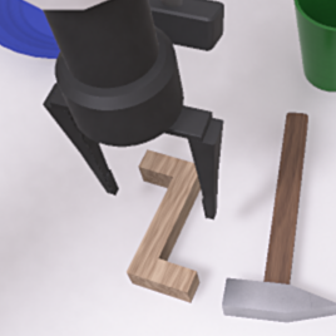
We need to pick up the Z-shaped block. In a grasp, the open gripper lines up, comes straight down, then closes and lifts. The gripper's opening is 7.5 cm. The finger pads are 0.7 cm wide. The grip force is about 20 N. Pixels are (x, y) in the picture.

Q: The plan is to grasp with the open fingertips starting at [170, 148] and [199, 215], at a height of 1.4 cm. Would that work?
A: No.
